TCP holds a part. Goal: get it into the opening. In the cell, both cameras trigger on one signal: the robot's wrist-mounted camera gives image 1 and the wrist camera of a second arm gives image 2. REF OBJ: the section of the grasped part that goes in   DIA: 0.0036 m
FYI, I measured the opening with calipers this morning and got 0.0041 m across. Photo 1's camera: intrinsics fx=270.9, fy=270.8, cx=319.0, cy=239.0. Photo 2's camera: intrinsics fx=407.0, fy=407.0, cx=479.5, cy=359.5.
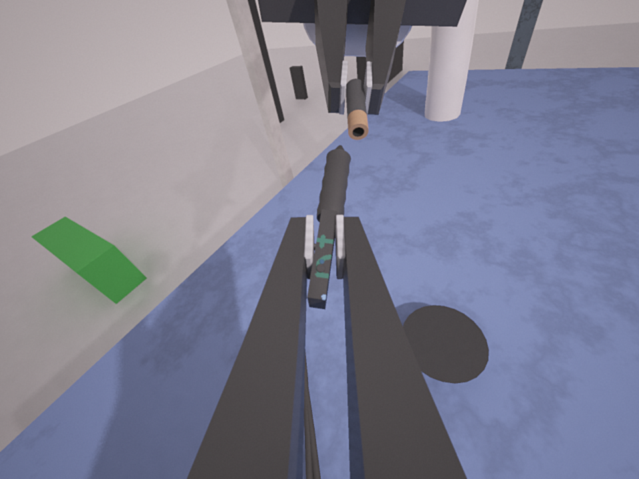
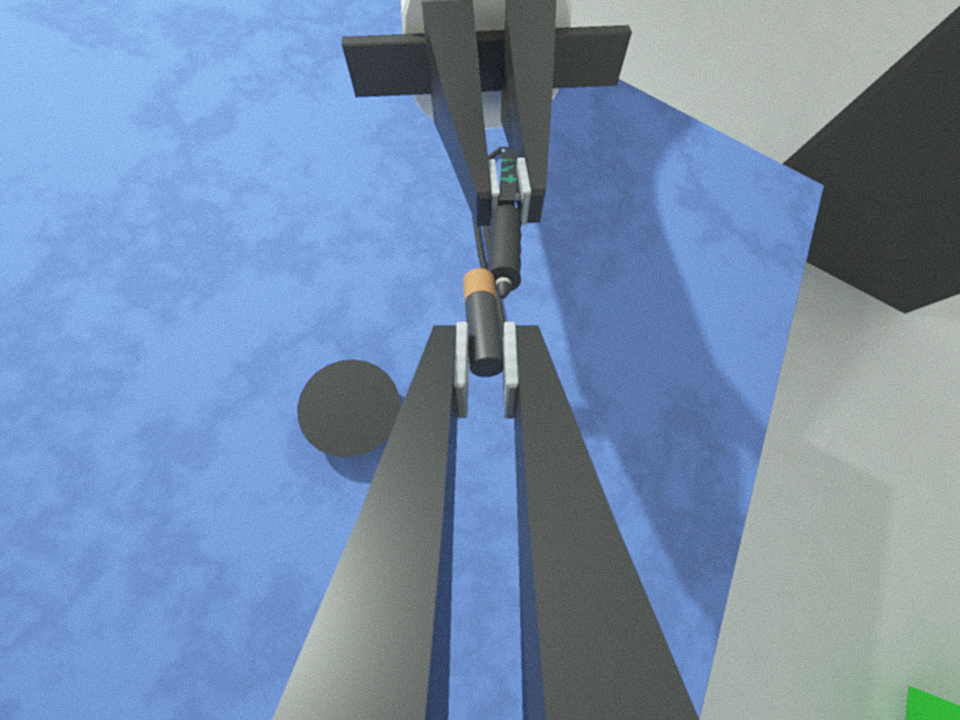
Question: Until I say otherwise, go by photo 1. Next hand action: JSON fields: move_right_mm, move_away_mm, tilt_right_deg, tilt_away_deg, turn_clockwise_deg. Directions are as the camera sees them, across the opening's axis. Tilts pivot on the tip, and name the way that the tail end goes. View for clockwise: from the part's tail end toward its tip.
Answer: {"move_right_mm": 6.5, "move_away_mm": -5.3, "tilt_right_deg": 8, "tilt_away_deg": 1, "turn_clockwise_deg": 0}
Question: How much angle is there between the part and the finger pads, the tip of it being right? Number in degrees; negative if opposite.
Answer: 8
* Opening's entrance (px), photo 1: (358, 132)
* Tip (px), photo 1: (340, 146)
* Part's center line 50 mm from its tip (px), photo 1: (320, 277)
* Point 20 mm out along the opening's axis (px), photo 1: (362, 178)
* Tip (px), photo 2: (503, 296)
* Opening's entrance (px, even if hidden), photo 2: (478, 280)
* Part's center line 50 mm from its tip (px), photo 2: (508, 179)
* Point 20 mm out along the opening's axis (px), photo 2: (472, 225)
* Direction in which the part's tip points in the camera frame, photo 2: [-0.06, 0.82, -0.57]
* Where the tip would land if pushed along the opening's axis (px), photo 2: (503, 297)
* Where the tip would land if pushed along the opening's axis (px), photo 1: (340, 146)
